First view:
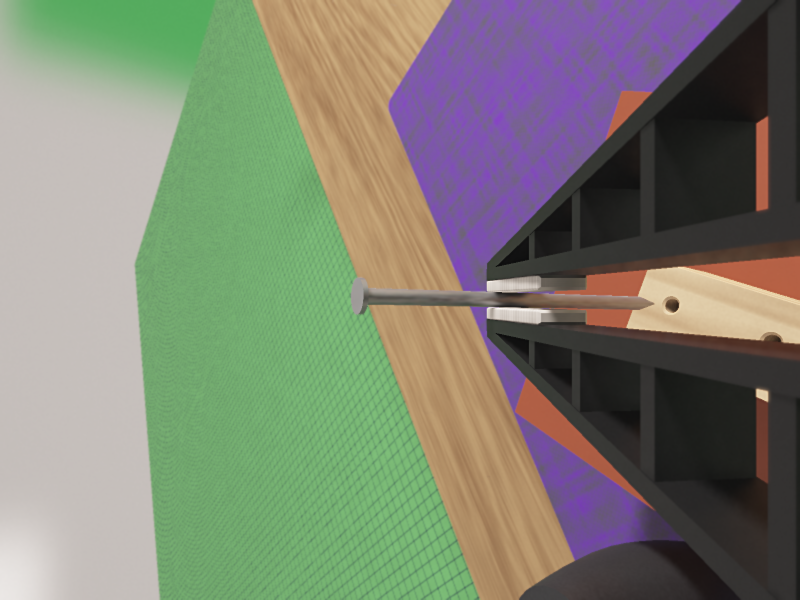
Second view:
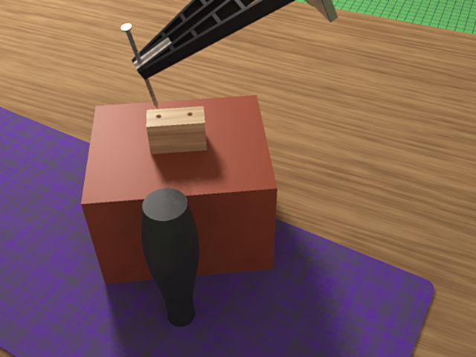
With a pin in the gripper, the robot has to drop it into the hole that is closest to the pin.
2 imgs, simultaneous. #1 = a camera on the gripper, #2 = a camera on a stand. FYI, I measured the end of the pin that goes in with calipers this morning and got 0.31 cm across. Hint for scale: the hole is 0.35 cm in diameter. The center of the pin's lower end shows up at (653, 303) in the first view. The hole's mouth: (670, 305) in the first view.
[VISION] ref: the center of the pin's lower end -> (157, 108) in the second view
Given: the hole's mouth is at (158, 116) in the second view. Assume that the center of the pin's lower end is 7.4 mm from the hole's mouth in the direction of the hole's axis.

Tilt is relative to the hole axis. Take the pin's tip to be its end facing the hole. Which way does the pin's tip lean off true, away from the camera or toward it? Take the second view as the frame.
Away
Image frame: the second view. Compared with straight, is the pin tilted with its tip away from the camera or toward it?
It's tilted with its tip away from the camera.
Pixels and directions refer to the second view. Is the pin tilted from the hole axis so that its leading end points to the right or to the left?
right
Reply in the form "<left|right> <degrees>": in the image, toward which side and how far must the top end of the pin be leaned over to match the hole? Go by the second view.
right 10
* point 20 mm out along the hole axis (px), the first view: (622, 298)
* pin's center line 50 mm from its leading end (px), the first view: (469, 298)
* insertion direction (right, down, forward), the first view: [0.81, 0.09, 0.57]
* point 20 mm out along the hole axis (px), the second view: (155, 94)
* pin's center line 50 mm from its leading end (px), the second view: (137, 56)
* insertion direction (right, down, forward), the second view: [0.01, 0.73, 0.68]
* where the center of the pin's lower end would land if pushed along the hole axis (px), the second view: (158, 116)
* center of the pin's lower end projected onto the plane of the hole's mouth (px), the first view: (670, 306)
